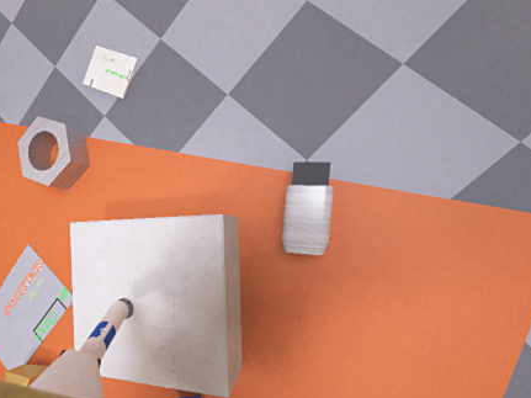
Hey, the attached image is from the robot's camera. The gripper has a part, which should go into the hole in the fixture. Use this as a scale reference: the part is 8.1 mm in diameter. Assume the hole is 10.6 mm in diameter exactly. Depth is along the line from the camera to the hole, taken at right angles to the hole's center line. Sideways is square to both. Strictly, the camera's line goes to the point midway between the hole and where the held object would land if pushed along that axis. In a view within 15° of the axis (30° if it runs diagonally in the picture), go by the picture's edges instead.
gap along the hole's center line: 6.7 mm
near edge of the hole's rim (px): (132, 304)
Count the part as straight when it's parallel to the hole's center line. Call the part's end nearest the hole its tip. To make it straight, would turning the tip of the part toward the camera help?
Yes
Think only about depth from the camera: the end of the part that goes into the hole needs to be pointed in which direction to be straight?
Toward the camera
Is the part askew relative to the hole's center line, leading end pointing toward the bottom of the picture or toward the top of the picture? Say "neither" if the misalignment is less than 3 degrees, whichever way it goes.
up
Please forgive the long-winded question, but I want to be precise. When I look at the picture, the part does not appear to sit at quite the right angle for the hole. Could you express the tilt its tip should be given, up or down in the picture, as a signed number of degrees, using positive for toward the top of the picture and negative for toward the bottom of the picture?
-15.0°
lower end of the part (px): (125, 300)
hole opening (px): (124, 308)
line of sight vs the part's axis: 25.5 degrees
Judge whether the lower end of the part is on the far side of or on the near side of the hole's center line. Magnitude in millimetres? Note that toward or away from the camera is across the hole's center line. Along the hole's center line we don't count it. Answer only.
near side, 6.4 mm
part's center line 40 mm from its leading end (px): (99, 341)
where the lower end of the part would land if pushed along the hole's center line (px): (132, 297)
